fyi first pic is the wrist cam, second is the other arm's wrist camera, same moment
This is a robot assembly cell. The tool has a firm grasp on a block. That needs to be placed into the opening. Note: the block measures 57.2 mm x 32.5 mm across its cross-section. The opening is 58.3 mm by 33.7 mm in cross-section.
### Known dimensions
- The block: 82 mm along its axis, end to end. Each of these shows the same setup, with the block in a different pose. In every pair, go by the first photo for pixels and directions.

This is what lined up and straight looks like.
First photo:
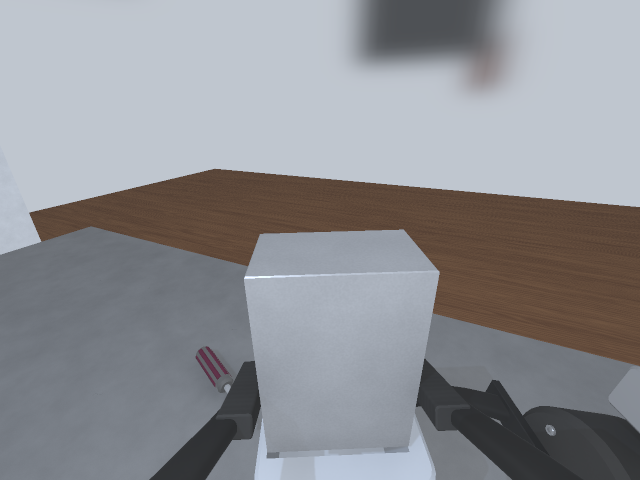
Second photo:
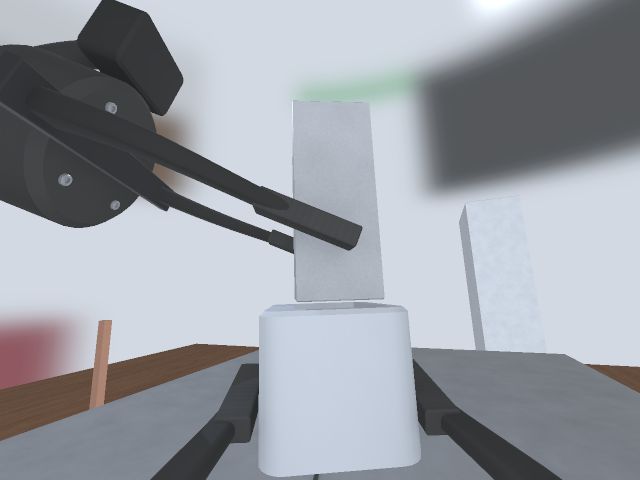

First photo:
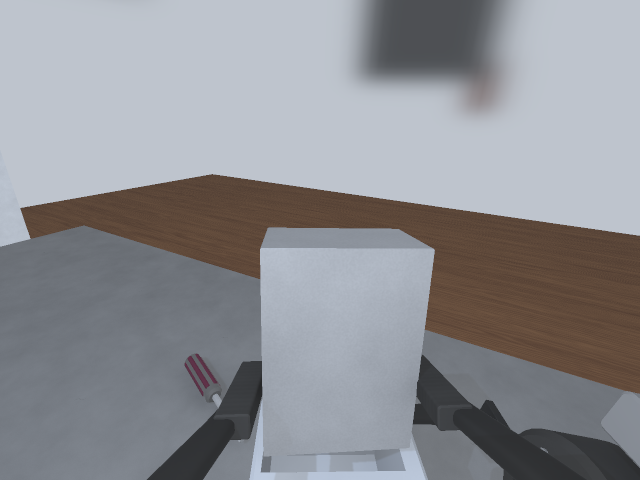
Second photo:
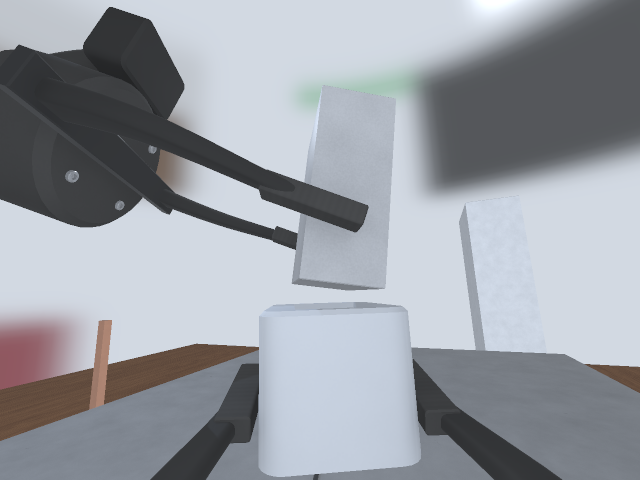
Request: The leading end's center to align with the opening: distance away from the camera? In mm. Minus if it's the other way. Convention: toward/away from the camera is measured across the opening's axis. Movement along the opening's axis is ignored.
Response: 0

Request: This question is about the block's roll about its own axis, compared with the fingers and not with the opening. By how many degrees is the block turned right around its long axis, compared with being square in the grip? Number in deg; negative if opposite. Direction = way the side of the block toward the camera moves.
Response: 3

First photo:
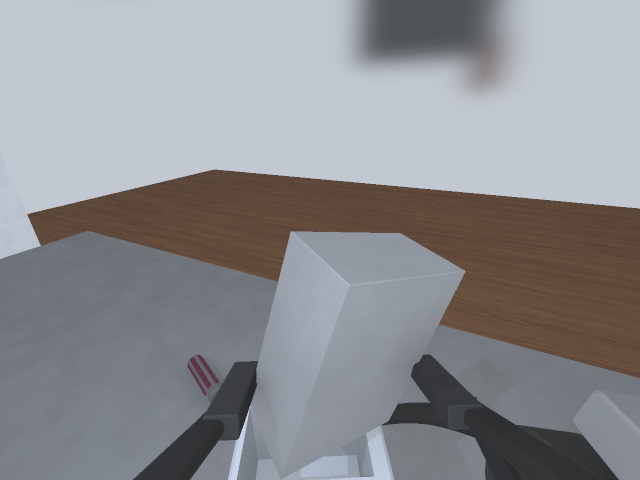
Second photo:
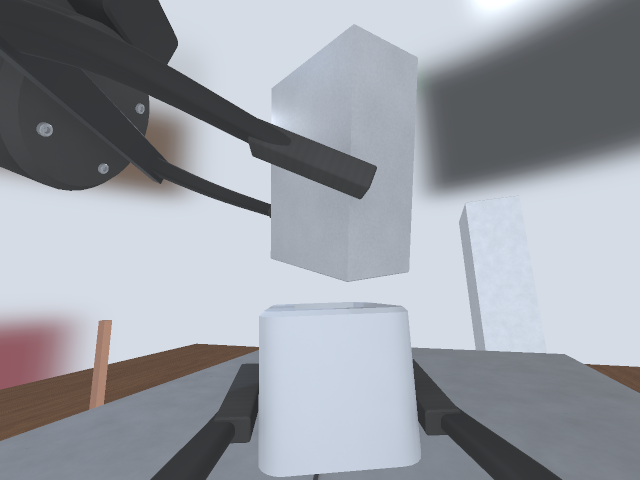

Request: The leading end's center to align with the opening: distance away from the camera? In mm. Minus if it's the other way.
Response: 0

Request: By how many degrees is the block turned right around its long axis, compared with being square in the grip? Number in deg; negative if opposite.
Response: 30

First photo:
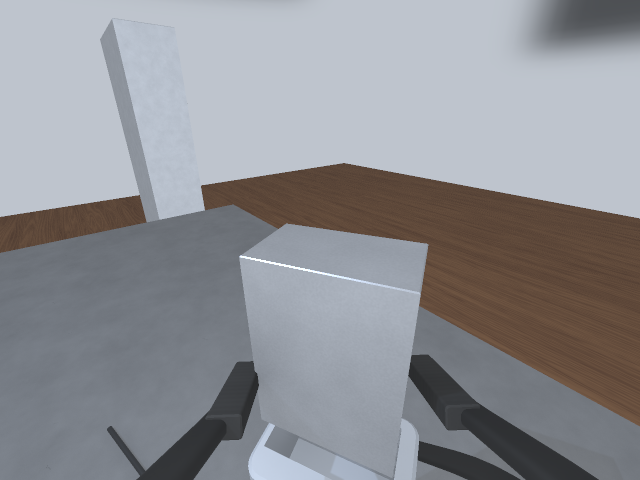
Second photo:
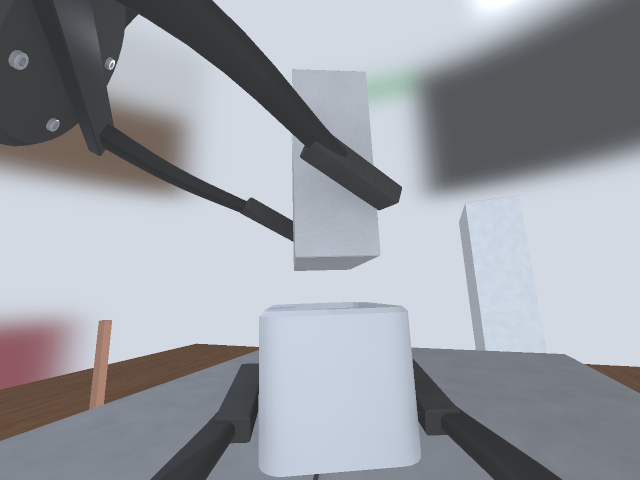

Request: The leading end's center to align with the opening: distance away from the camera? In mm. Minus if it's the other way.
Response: 0

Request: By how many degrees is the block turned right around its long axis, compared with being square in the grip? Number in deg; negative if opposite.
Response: -25
